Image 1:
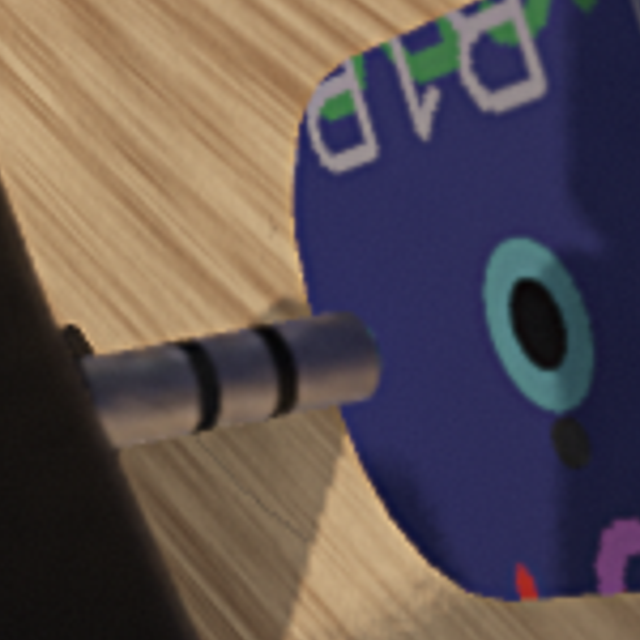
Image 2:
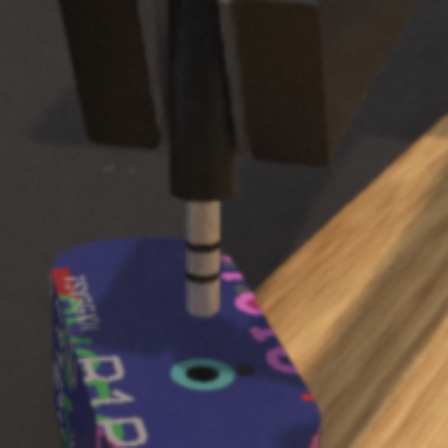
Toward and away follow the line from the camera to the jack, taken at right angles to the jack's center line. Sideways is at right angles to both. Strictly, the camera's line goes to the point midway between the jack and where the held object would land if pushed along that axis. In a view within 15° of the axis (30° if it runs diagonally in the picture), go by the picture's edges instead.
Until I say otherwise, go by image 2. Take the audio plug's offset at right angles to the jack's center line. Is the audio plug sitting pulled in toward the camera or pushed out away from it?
Pulled in toward the camera, 0.7 mm.

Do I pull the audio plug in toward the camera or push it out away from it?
Push it out away from the camera, 0.7 mm.

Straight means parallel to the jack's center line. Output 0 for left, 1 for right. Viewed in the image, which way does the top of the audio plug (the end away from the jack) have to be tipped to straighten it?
1

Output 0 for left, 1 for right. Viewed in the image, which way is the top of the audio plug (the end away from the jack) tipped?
0

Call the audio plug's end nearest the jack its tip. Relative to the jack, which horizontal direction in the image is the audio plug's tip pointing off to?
Right
